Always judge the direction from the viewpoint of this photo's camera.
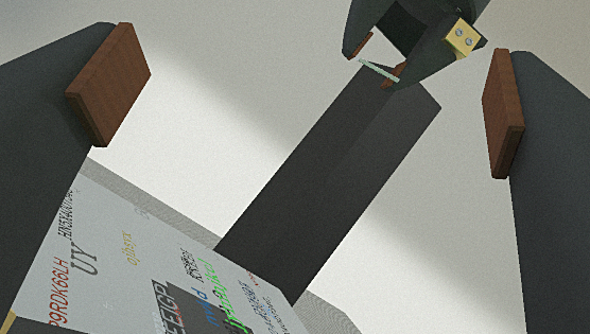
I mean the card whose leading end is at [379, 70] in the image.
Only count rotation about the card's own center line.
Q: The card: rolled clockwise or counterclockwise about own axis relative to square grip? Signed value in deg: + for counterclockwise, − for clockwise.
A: 12
